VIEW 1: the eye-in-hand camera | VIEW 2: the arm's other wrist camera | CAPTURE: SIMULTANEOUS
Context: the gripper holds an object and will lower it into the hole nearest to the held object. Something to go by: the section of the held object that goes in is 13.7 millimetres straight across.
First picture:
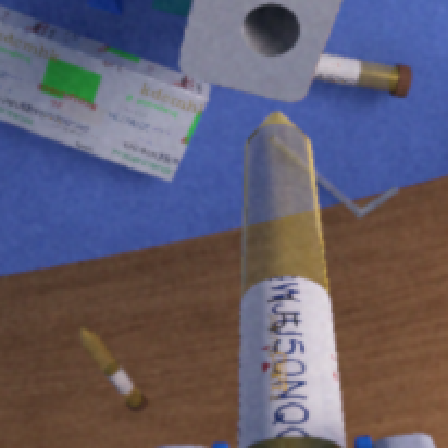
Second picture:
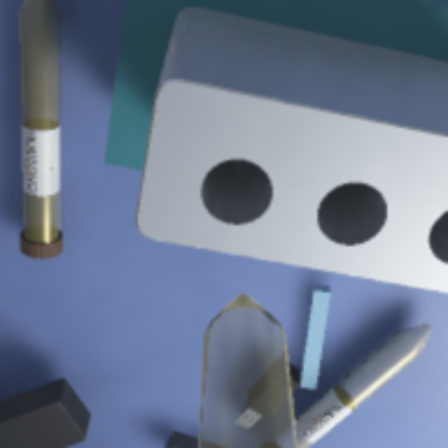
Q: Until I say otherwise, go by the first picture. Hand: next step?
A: It's lined up and straight, so slide it straight in.
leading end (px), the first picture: x=276, y=118
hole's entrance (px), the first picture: x=271, y=30
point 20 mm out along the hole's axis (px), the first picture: x=272, y=63
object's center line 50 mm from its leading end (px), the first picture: x=284, y=291
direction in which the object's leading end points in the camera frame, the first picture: [-0.02, -0.52, 0.86]
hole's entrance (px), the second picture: x=237, y=192
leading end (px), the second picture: x=243, y=301
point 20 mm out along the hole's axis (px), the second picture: x=237, y=232
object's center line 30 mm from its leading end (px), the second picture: x=246, y=411
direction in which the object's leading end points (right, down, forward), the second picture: [-0.02, -0.52, 0.86]
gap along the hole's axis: 46.5 mm
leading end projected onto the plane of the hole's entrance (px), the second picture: x=240, y=193
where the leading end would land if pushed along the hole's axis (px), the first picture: x=272, y=28
